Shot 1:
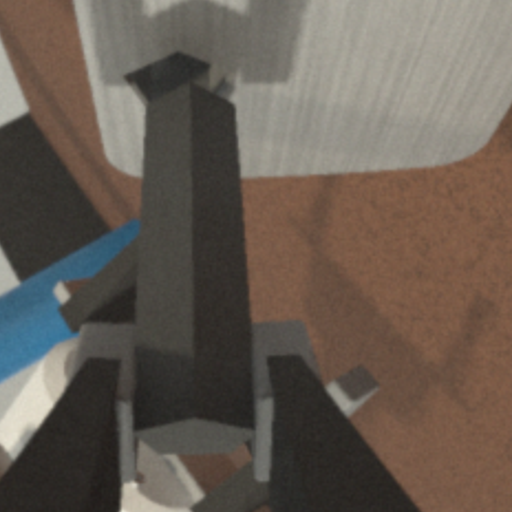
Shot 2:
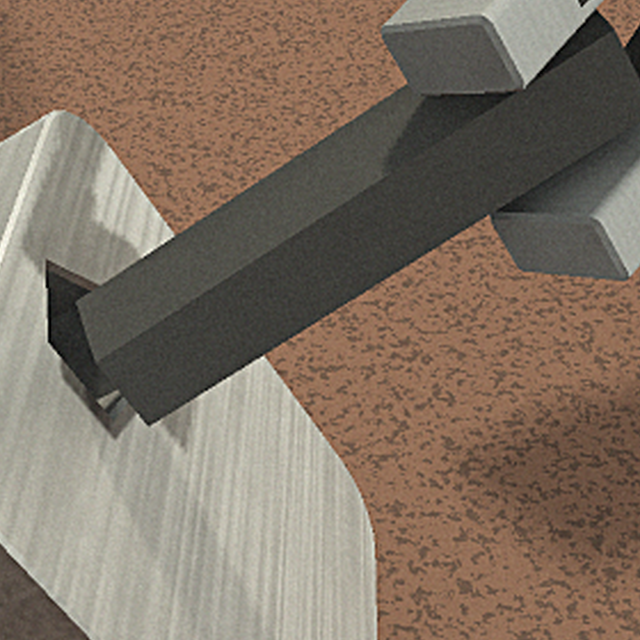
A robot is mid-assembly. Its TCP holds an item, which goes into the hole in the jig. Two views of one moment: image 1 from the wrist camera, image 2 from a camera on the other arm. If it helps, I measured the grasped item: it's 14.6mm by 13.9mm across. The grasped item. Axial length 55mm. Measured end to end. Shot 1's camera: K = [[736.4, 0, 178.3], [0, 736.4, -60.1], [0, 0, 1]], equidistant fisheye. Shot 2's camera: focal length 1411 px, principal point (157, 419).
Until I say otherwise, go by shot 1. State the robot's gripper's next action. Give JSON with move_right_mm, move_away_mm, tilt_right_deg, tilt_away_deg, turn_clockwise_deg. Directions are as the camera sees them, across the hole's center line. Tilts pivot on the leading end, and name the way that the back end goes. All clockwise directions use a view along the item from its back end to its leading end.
{"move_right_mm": -1.7, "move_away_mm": -4.5, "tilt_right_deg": 0, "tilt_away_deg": 13, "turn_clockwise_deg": 0}
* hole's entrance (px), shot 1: (179, 85)
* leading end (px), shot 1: (190, 114)
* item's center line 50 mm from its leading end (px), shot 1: (194, 401)
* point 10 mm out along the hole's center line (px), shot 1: (180, 139)
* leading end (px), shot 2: (118, 364)
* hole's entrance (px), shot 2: (92, 338)
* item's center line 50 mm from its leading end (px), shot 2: (561, 81)
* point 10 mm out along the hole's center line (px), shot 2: (172, 297)
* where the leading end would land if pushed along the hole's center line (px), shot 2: (95, 375)
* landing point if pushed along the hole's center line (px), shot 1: (190, 100)

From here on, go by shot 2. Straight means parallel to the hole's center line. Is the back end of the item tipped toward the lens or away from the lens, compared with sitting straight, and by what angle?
Away from the lens, 11°
